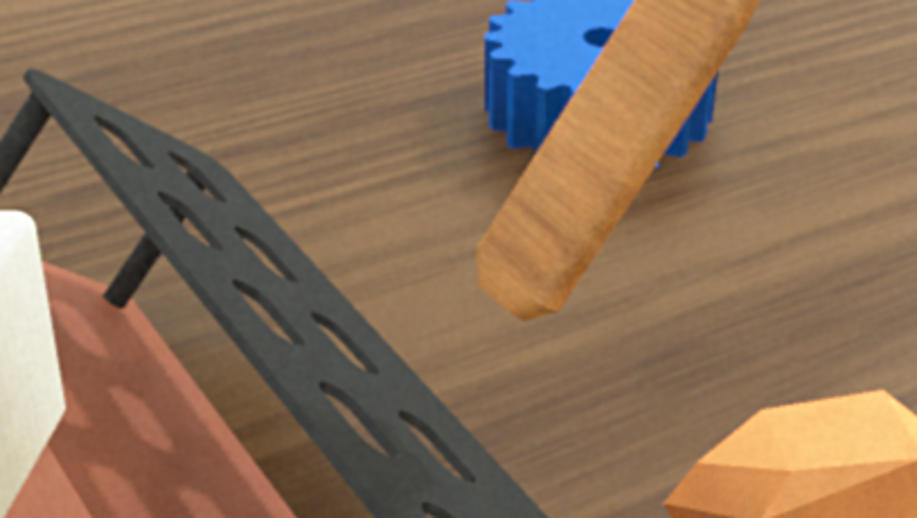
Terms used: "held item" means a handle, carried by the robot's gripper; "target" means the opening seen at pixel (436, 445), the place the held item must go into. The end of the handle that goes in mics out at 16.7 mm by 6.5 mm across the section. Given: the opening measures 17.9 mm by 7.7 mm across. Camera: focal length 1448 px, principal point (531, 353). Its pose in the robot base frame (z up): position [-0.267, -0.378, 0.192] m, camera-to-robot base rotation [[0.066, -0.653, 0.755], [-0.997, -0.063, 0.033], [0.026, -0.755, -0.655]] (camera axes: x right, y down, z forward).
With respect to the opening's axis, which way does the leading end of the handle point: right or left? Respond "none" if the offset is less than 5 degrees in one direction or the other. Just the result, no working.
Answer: none
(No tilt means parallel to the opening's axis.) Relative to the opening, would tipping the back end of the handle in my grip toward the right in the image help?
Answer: Yes
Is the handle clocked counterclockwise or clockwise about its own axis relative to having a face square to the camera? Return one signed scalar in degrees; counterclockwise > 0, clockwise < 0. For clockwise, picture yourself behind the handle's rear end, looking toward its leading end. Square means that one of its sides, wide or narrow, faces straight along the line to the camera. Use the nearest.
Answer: -36
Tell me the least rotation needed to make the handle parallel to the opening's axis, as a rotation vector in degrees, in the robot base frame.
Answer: [4, 3, 0]
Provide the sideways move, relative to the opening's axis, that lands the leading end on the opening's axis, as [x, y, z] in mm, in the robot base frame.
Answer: [3.5, -4.2, -5.2]
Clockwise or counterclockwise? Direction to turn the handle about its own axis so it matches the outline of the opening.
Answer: Clockwise
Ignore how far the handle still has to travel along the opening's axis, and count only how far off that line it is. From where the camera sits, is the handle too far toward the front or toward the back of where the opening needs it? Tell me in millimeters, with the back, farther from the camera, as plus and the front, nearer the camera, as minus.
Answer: -5.9 mm
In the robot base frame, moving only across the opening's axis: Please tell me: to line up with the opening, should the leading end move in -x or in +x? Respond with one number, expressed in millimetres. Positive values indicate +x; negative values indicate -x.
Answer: 3.5
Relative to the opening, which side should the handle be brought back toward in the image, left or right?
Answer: Right
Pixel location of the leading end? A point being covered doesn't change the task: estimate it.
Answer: (502, 301)
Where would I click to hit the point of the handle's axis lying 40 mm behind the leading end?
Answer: (658, 62)
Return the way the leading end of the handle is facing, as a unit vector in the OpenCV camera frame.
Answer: [-0.54, 0.81, 0.22]
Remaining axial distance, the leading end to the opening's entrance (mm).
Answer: 24.5 mm
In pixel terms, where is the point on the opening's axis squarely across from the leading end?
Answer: (532, 316)
